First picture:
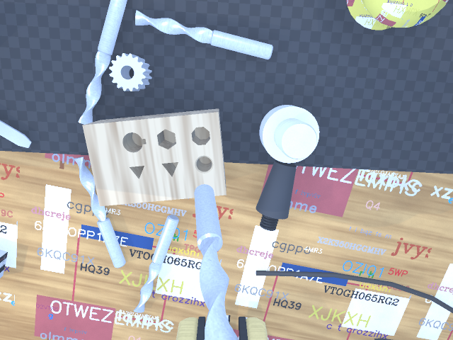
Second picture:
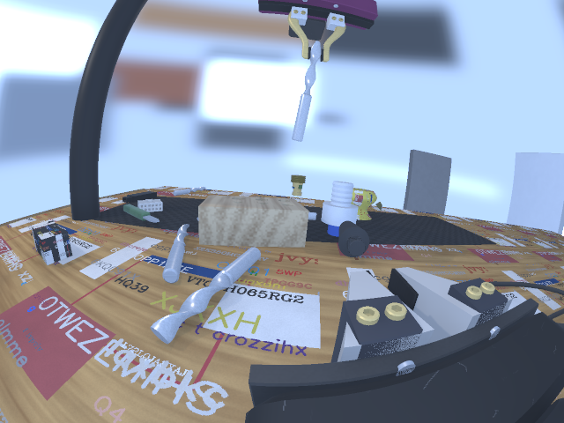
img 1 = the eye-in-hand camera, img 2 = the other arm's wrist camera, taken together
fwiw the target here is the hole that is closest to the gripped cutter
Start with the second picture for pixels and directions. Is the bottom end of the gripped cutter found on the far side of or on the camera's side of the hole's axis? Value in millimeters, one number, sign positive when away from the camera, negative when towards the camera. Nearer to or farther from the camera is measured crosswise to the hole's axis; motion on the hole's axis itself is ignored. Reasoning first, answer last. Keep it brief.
The second picture: leading end at (296, 140), hole at (288, 204)
The first picture: leading end at (204, 192), hole at (204, 164)
Let g be the gap along the axis, d the offset away from the second picture's camera, and s the offset to the right in the second picture
s ≈ 3.7 mm
In the second picture it looks 67.6 mm out along the axis: 0.98 g + 0.18 d = 67.6
In the first picture it looks 15.9 mm out along the axis: 0.24 g - 0.96 d - 0.11 s = 15.9
Solving: g = 68.9 mm, d = 0.2 mm
=> 0.2

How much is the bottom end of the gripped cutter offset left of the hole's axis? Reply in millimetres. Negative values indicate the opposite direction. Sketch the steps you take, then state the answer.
Leading end at (296, 140), hole at (288, 204)
Gap along the axis ≈ 68.7 mm
Pushed straight in, it lands at (291, 204)
Its miss has a component of 3.4 px right
Scale that way ≈ 0.93 px/mm
Offset = 3.4 / 0.93 = 3.7 mm
=> -3.7

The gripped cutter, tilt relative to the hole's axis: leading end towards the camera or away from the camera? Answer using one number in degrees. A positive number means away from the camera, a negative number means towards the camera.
9

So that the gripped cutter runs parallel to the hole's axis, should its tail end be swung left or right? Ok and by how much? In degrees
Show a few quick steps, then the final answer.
Leading end at (296, 140)
50 mm back along its center line: (306, 95)
If it were straight, that would be at (300, 96)
The difference has a component of 6.0 px right
At about 0.95 px/mm, that's 6.0 / 0.95 = 6.3 mm
Its tail end leans asin(6.3 / 50) = 7° that way, so its leading end points left
=> 7 deg left
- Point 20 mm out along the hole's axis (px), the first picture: (202, 171)
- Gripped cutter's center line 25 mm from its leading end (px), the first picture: (206, 214)
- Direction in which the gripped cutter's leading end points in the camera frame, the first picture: [-0.11, -0.43, 0.89]
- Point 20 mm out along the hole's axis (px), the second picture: (289, 186)
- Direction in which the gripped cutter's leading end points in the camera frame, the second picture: [-0.19, 0.91, 0.37]
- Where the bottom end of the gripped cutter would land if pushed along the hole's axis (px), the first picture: (208, 164)

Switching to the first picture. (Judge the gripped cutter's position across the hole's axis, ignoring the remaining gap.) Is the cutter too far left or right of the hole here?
right

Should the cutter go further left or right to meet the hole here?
left

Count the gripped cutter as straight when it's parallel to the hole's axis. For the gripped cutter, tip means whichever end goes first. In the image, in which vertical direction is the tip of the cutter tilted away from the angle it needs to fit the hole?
Up

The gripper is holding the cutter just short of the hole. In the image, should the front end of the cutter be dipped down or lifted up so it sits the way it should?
down

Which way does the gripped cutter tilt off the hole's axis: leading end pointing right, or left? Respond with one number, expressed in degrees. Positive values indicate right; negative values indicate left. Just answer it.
-6

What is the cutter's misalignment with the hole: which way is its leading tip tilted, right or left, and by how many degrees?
Left, 6 degrees
